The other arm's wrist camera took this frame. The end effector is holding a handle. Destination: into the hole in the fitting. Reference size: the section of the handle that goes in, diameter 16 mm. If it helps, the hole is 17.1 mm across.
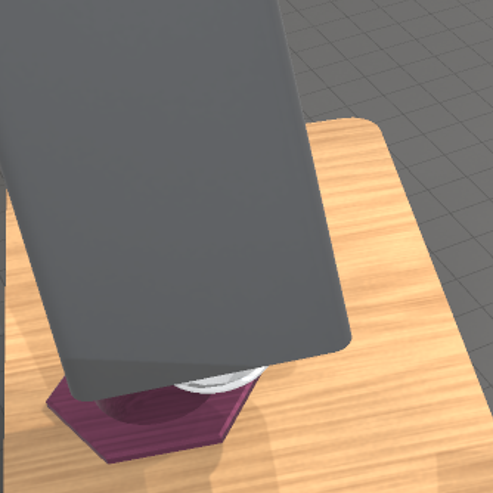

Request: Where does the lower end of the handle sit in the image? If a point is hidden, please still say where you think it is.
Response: (217, 352)
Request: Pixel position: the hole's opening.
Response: (155, 379)
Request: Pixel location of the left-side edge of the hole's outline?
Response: (92, 393)
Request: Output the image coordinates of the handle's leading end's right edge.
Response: (272, 338)
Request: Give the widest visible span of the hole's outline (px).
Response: 128 px
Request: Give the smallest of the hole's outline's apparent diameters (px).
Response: 84 px
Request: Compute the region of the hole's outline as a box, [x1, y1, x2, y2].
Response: [92, 338, 218, 424]
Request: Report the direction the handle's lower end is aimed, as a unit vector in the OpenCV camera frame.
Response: [0.03, 0.64, 0.76]
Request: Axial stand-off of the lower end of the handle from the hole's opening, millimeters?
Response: 8.4 mm
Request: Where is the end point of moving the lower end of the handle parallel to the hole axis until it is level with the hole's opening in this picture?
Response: (227, 398)
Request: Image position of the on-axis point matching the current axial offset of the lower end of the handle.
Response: (143, 333)
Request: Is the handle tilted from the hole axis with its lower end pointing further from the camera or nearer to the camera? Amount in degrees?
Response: further, 2°
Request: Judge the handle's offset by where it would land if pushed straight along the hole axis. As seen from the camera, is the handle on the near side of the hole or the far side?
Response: near
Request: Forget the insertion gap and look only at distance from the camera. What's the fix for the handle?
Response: Move it away from the camera.
